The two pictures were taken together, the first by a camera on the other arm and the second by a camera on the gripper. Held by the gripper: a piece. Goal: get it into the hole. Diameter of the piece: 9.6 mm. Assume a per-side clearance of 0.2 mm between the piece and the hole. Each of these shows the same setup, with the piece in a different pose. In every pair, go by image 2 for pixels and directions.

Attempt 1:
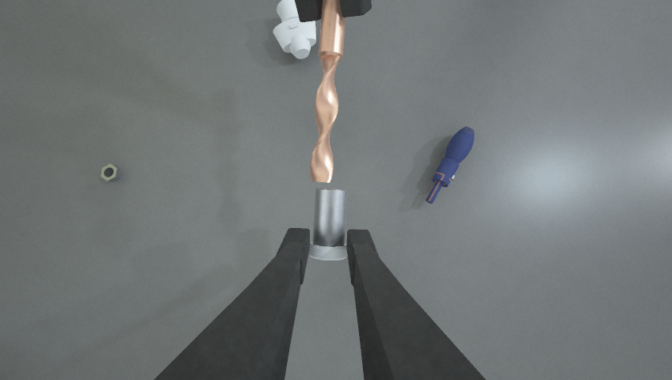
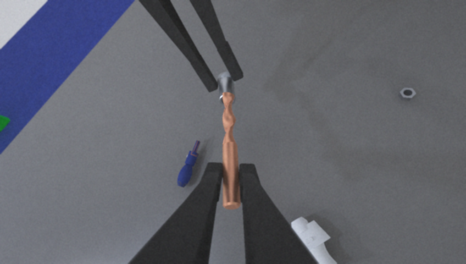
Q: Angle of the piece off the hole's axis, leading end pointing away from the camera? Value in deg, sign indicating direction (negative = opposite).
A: 0

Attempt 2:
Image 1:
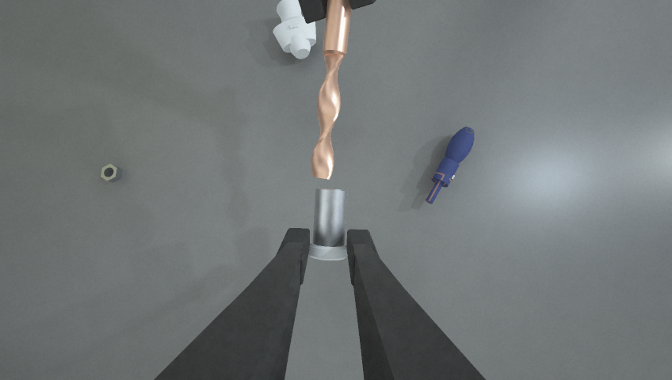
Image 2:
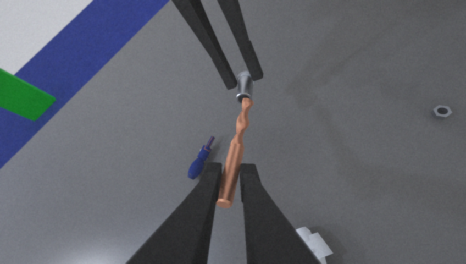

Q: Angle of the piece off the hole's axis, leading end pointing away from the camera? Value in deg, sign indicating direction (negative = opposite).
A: 4

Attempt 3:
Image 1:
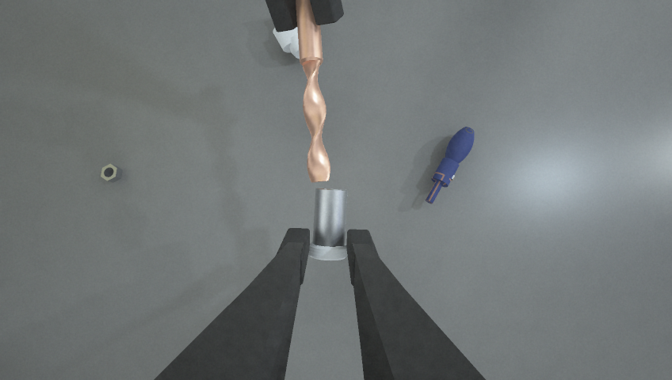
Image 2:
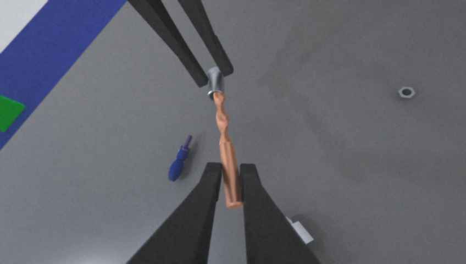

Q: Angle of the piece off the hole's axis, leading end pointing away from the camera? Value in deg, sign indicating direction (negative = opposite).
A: 3

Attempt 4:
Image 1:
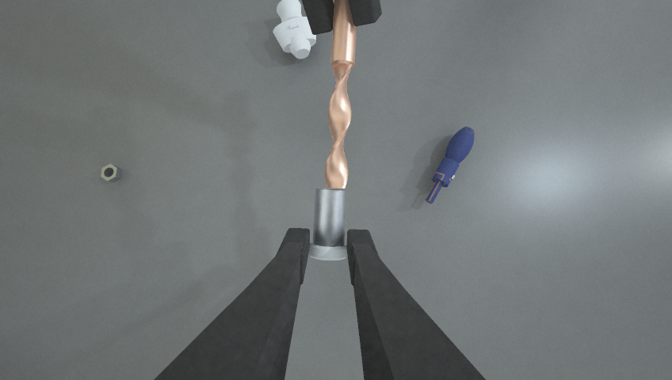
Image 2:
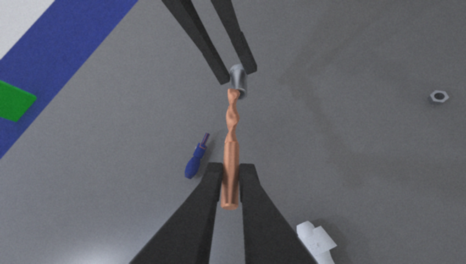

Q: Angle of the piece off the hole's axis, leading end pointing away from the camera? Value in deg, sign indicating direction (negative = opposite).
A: 0
